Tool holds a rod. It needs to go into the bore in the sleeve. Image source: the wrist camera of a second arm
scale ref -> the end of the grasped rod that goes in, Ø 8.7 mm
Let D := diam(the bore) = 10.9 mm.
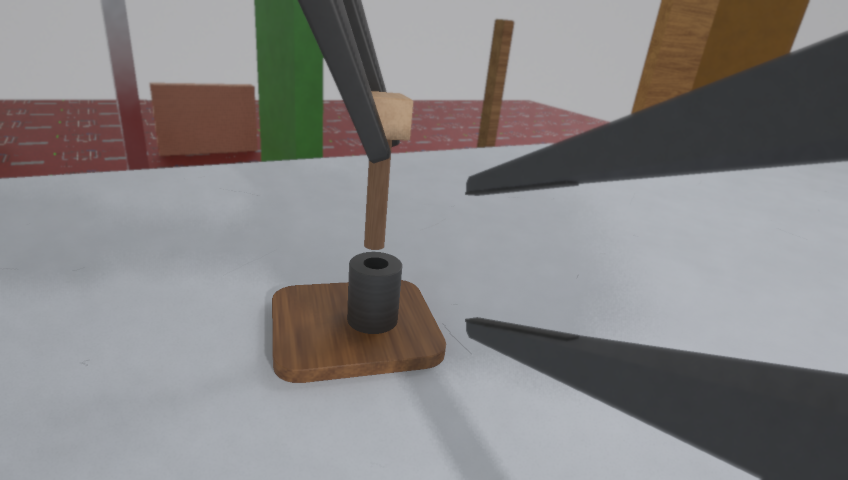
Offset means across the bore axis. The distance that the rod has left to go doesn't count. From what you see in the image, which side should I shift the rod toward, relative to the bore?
The right
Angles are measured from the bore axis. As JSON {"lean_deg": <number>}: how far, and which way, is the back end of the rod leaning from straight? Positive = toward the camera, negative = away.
{"lean_deg": -2}
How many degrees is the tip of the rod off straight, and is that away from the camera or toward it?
2°, toward the camera
